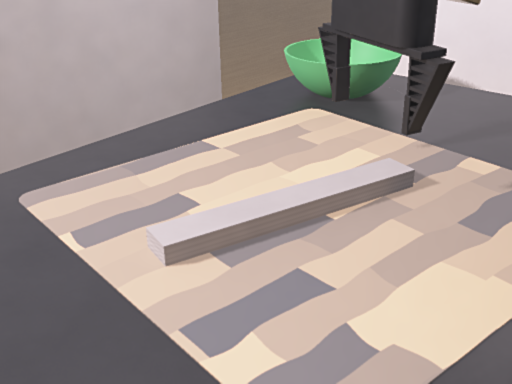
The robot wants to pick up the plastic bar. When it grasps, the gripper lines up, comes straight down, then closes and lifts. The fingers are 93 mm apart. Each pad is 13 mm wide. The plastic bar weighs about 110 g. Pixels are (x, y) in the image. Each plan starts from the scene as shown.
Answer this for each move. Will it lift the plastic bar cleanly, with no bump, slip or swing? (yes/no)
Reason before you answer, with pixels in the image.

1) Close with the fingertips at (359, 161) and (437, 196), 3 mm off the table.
Way in: clear.
The fingers overlap it by 13 mm from their tips.
Width at the pads: 31 mm
Once gripped, the pads press on it head-on.
Weight: about 110 g
Center of mass: (292, 205), 113 mm horizontally from the middle of where it's gripped
The pads can hold that.
Answer: yes

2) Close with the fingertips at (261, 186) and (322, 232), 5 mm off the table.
Way in: clear.
The fingers overlap it by 11 mm from their tips.
Width at the pads: 31 mm
Once gripped, the pads press on it head-on.
Weight: about 110 g
Center of mass: (292, 205), 1 mm horizontally from the middle of where it's gripped
The pads can hold that.
Answer: yes

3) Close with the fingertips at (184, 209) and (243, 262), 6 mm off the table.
Way in: clear.
The fingers overlap it by 10 mm from their tips.
Width at the pads: 31 mm
Once gripped, the pads press on it head-on.
Weight: about 110 g
Center of mass: (292, 205), 73 mm horizontally from the middle of where it's gripped
The pads can hold that.
Answer: yes

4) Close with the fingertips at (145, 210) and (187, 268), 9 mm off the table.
Way in: clear.
The fingers overlap it by 8 mm from their tips.
Width at the pads: 31 mm
Once gripped, the pads press on it head-on.
Weight: about 110 g
Center of mass: (292, 205), 106 mm horizontally from the middle of where it's gripped
The pads can hold that.
Answer: yes

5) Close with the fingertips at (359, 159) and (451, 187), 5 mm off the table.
Way in: clear.
The fingers overlap it by 11 mm from their tips.
They meet a corner or a slope.
That's too steep for friction to hold.
Answer: no

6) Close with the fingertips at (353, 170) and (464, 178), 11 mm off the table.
Way in: clear.
The fingers overlap it by 5 mm from their tips.
They meet a corner or a slope.
That's too steep for friction to hold.
Answer: no

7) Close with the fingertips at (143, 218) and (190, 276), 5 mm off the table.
Way in: clear.
The fingers overlap it by 11 mm from their tips.
Width at the pads: 31 mm
Once gripped, the pads press on it head-on.
Weight: about 110 g
Center of mass: (292, 205), 108 mm horizontally from the middle of where it's gripped
The pads can hold that.
Answer: yes

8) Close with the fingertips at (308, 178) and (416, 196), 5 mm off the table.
Way in: clear.
The fingers overlap it by 11 mm from their tips.
Width at the pads: 47 mm
Once gripped, the pads press on it about 20° from head-on.
Weight: about 110 g
Center of mass: (292, 205), 71 mm horizontally from the middle of where it's gripped
That's more twist than the pads can resist.
Answer: no
